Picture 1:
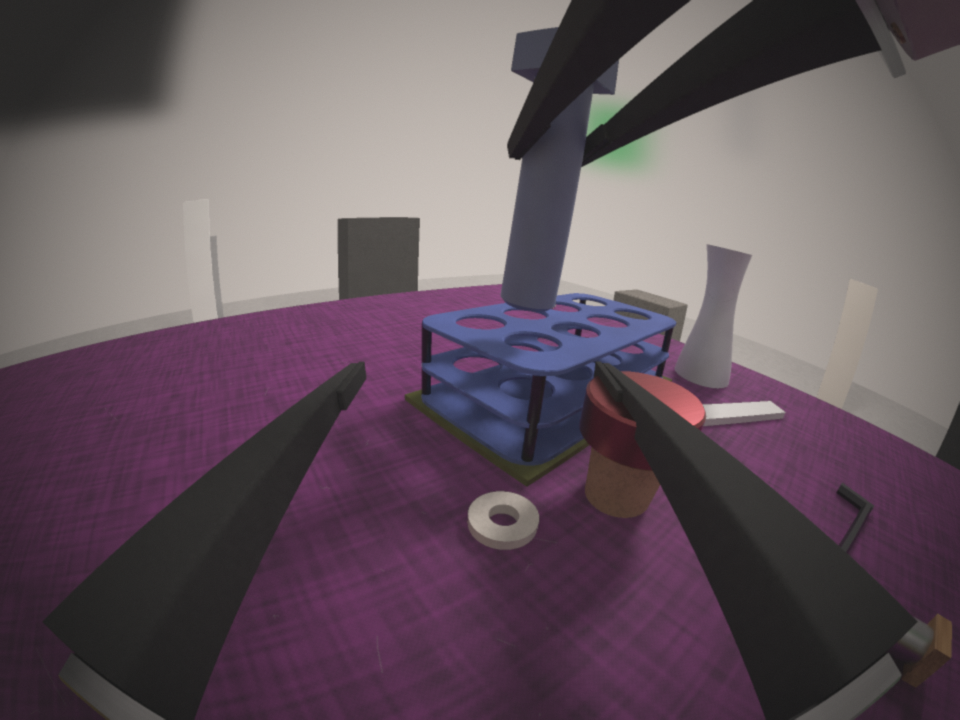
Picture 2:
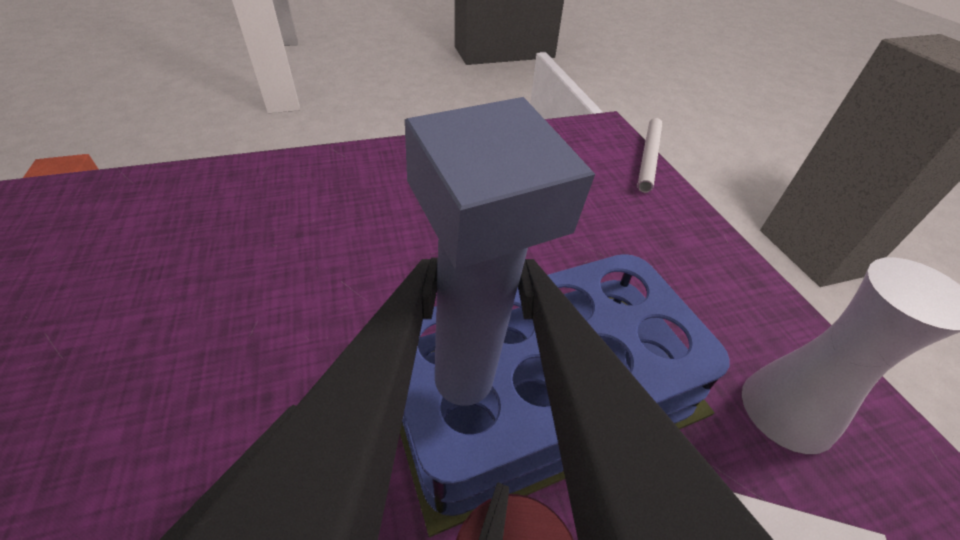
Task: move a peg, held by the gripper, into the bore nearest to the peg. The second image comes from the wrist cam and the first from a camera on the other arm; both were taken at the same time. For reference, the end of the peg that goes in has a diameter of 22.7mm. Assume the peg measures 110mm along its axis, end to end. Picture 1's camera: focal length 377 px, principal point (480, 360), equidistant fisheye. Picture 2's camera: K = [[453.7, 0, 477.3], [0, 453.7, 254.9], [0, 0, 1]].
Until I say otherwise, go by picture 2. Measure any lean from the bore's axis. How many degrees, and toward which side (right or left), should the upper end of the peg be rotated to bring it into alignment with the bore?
3° to the left
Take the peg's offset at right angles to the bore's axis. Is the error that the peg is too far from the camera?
Yes
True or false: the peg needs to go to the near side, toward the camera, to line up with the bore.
True
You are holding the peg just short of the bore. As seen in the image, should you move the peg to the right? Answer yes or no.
Yes
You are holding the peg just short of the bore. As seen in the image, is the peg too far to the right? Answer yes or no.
No
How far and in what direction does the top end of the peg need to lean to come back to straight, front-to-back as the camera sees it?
5° away from the camera
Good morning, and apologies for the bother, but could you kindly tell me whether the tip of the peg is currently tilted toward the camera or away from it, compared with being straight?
Away
